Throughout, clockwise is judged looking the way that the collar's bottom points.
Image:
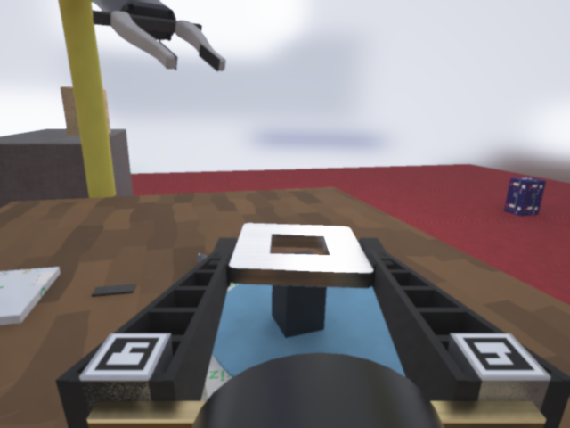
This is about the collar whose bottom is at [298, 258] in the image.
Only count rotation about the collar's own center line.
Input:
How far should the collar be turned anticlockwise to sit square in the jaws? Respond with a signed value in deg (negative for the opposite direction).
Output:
0
